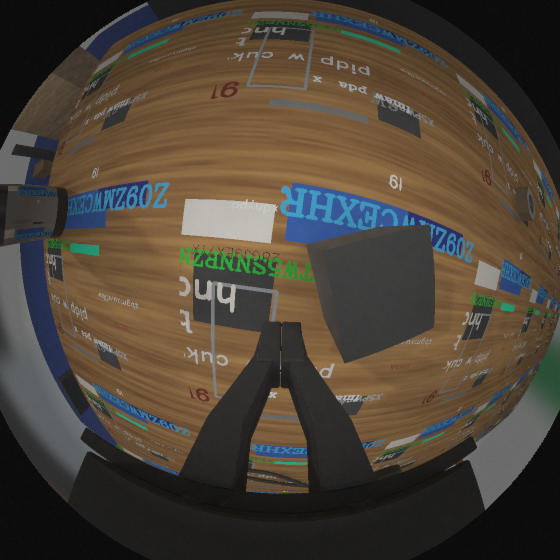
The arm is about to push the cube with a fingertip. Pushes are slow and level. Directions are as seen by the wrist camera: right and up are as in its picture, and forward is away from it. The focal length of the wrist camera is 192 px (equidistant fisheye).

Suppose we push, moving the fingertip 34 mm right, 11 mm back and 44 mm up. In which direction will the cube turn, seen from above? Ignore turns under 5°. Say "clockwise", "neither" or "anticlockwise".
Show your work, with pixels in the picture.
The push goes from (281, 336) to (356, 243).
In the picture, it goes mostly up.
The center of mass is at (368, 282). Projected to the push's height, it's at (372, 284).
The push's line passes left of the center of mass.
Pushing up, left of the center of mass, turns it clockwise.
Answer: clockwise
